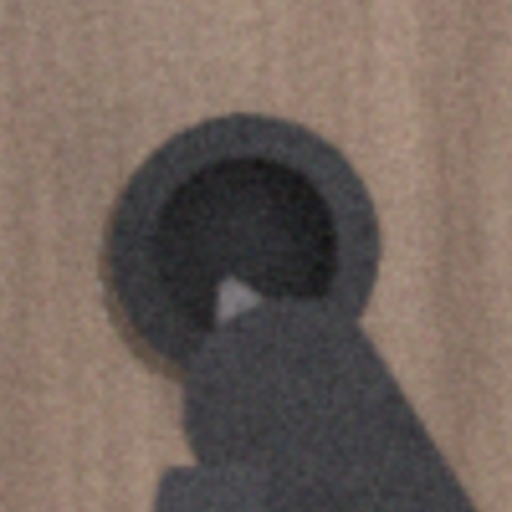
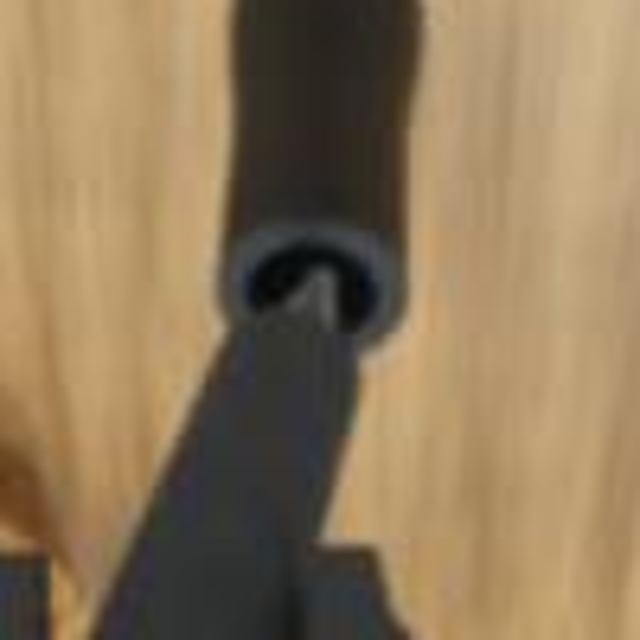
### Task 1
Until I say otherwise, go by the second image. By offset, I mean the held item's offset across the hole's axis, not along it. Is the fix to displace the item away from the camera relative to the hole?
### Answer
Yes
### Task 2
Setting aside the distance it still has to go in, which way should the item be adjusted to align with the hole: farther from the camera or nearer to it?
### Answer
Farther
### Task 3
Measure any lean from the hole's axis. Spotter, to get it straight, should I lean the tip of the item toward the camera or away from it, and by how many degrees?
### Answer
Toward the camera, 18°
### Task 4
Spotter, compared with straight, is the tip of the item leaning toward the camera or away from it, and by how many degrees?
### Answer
Away from the camera, 18°
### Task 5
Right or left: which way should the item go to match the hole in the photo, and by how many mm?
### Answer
Left, 1.2 mm
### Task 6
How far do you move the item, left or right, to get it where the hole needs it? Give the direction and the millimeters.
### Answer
1.2 mm left
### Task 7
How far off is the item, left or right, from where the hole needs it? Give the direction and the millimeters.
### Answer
1.2 mm right
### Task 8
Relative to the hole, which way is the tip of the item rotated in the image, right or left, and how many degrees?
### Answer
Right, 7 degrees
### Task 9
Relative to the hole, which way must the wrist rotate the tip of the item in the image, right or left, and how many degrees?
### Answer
Left, 7 degrees
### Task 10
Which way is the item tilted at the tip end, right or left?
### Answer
Right
